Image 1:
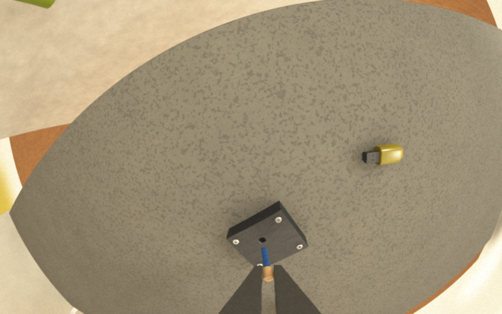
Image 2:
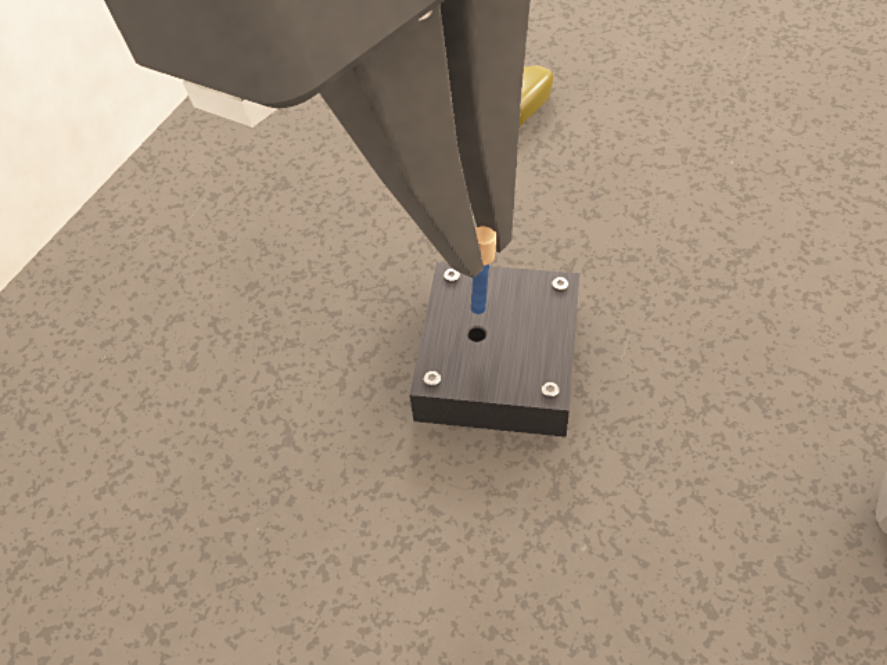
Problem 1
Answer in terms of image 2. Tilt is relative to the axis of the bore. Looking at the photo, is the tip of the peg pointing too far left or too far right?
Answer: It's pointing too far left.

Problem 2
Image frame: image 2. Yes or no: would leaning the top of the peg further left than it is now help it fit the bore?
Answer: yes

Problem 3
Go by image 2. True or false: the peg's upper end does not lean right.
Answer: false

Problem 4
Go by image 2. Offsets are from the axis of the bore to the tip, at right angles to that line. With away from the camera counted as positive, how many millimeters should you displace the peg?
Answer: -1.1 mm

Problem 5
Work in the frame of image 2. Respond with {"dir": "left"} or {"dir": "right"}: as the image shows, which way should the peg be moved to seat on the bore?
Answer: {"dir": "left"}

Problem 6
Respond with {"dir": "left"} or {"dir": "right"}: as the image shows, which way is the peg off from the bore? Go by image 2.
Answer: {"dir": "right"}

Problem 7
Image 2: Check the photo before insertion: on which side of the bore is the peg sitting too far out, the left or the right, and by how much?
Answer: The right, 0.6 mm

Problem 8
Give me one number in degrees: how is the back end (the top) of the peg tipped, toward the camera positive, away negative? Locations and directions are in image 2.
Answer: -5°

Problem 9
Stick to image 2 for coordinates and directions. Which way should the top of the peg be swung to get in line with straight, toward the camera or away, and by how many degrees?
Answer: Toward the camera, 5°
